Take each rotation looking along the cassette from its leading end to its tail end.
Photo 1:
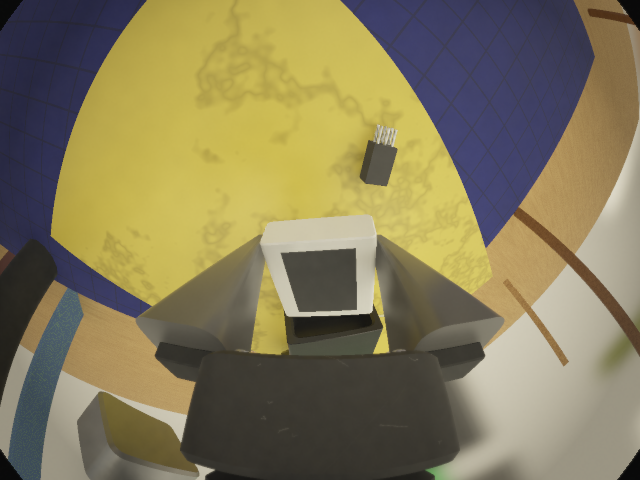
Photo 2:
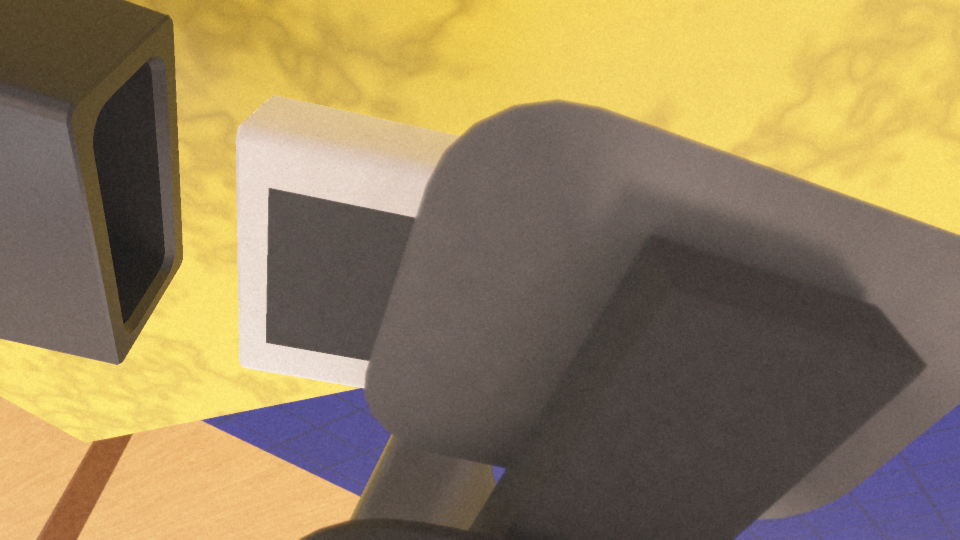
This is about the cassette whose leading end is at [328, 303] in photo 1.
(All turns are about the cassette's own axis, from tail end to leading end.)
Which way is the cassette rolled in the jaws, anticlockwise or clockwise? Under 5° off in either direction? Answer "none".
none

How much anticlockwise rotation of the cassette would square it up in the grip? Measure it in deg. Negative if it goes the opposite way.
-3

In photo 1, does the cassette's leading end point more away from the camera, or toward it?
Away
